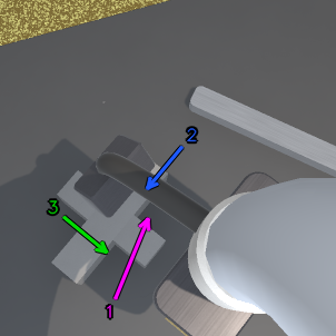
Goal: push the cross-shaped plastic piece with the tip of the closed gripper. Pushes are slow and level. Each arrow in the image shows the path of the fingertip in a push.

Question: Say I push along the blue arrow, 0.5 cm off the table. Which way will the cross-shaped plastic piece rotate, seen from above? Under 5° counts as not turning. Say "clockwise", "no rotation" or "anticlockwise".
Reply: no rotation
